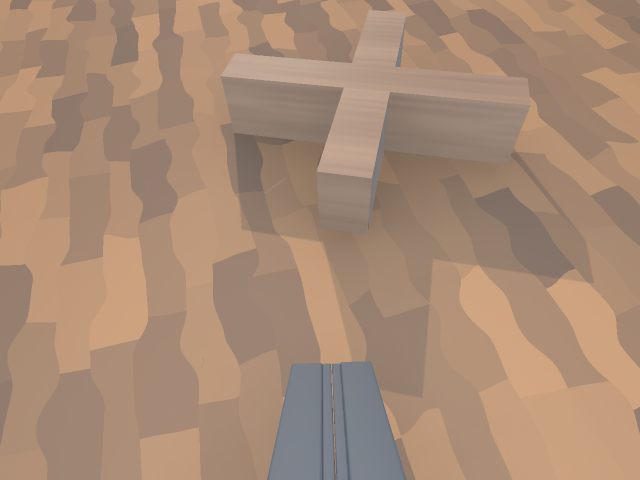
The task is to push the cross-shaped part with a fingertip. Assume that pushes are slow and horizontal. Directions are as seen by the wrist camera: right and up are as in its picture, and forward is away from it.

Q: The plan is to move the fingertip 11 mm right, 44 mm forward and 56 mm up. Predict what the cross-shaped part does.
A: It slides along with almost no turn.
